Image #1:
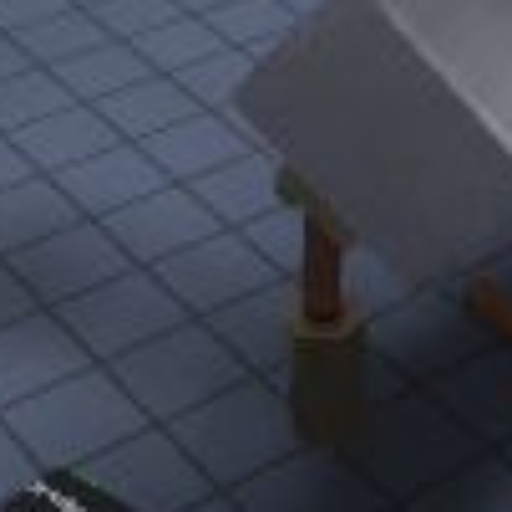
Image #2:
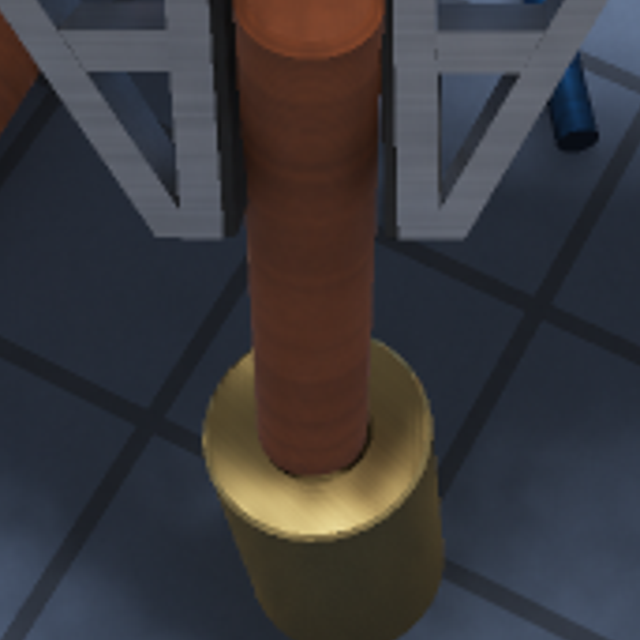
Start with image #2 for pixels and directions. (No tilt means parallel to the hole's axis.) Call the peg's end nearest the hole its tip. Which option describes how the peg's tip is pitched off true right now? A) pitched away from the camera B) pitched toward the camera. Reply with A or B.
B

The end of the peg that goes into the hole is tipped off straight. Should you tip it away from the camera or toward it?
away

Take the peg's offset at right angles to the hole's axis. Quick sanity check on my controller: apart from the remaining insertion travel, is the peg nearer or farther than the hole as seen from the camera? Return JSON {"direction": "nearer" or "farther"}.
{"direction": "nearer"}

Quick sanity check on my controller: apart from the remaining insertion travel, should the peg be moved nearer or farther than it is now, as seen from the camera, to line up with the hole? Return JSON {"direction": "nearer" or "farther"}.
{"direction": "farther"}

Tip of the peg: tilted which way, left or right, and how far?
6° to the left

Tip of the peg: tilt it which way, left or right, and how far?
6° to the right

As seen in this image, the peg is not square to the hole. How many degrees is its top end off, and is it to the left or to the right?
6 degrees, to the right
